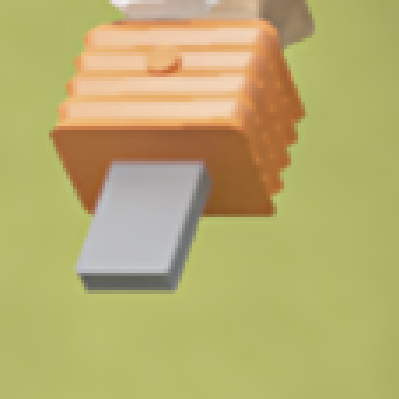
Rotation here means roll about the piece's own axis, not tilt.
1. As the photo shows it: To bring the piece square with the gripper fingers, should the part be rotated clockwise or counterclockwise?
clockwise
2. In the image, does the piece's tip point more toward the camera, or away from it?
toward
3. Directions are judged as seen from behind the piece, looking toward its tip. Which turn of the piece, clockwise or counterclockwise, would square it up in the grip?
counterclockwise
